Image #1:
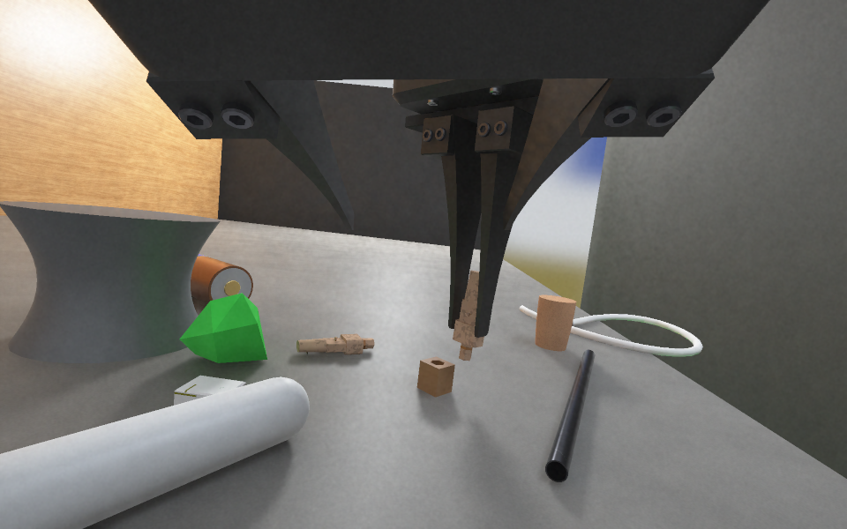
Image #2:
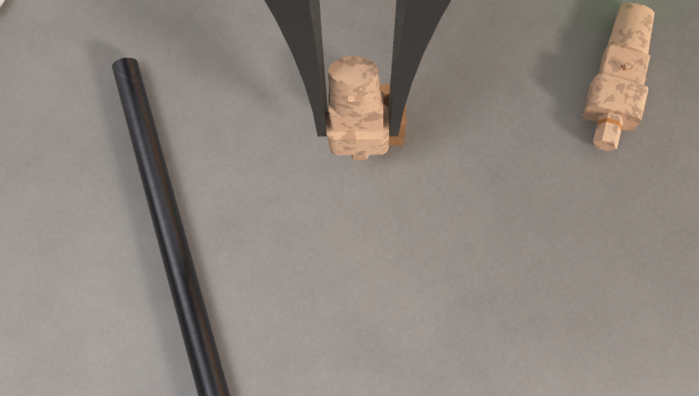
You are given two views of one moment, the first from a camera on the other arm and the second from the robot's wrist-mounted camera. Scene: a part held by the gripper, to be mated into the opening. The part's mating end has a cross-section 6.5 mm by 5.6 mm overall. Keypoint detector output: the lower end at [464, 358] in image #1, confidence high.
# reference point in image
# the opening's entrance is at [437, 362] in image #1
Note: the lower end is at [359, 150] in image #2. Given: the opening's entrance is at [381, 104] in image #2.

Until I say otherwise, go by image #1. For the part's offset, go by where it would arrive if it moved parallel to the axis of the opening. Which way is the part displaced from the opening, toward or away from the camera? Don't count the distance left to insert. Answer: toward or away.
away
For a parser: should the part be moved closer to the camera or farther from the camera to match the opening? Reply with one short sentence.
It should be moved closer to the camera.
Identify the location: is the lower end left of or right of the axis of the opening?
Right
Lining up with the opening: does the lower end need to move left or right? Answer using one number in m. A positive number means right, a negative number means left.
-0.0128
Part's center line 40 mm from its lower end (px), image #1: [478, 279]
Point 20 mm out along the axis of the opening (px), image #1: [442, 322]
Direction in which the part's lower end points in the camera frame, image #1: [-0.15, 0.98, 0.10]
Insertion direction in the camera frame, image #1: [-0.11, 0.99, 0.11]
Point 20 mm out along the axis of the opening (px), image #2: [383, 66]
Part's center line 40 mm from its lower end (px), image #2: [353, 78]
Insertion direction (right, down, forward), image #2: [0.02, 0.32, 0.95]
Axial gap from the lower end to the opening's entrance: 0.0015 m
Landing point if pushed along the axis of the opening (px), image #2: [360, 152]
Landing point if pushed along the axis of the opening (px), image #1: [464, 361]
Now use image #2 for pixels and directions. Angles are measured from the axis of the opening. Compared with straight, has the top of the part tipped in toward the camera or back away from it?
It has tipped 1.7 degrees in toward the camera.
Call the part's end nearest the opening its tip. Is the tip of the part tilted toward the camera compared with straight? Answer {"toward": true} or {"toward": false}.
{"toward": false}
